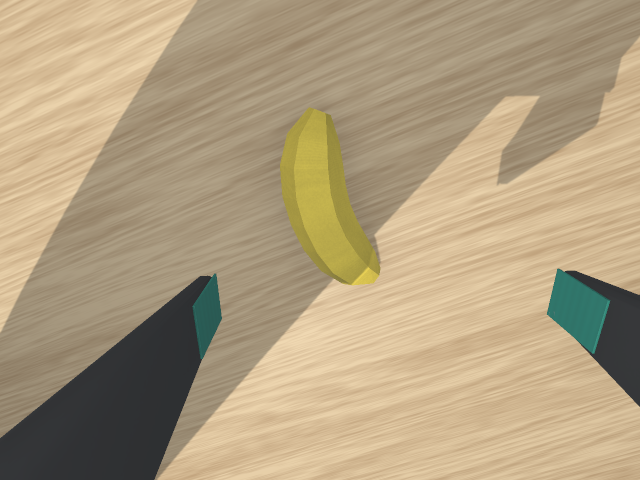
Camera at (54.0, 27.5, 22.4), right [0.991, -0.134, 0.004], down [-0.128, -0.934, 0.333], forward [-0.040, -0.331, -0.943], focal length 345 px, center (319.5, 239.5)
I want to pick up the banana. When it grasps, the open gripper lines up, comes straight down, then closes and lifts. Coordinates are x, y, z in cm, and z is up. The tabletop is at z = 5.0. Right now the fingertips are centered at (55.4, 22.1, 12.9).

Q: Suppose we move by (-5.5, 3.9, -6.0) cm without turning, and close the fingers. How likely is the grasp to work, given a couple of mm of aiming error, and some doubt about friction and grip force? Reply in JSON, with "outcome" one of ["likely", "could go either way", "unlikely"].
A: {"outcome": "unlikely"}
